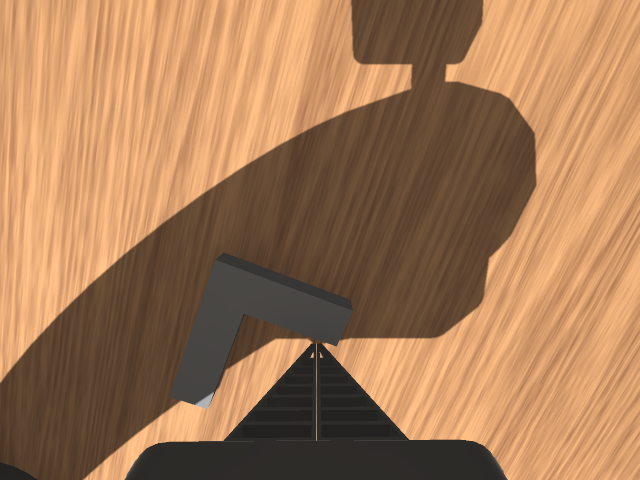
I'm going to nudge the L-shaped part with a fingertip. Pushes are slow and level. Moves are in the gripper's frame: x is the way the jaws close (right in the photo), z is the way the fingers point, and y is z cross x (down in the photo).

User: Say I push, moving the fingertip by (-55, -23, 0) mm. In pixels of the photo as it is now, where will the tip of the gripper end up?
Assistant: (219, 311)

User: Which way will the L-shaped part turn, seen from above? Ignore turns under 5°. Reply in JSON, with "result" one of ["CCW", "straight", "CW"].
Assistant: {"result": "straight"}

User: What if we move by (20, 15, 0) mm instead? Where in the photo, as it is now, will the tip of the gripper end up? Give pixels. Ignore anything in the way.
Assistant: (350, 369)
